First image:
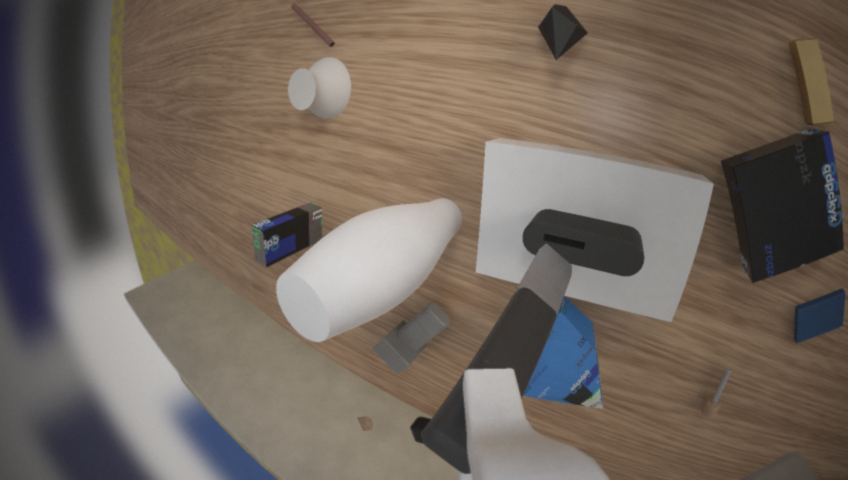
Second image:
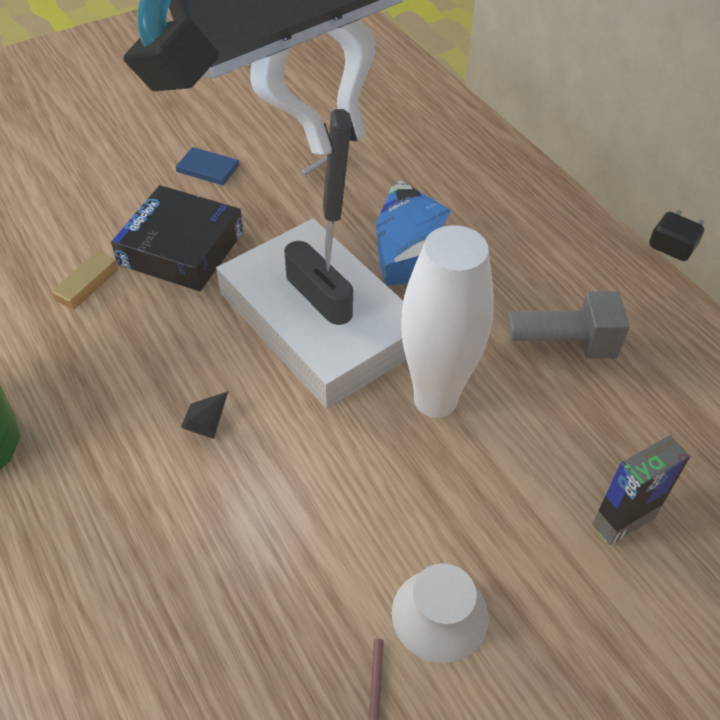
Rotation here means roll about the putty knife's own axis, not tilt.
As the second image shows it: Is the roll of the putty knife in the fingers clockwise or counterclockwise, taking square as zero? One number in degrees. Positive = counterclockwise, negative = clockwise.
-30.9
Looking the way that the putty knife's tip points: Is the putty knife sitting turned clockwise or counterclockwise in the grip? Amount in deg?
Clockwise, 30.9 degrees
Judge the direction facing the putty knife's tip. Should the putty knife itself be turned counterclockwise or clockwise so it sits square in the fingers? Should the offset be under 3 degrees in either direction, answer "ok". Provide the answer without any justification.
Clockwise
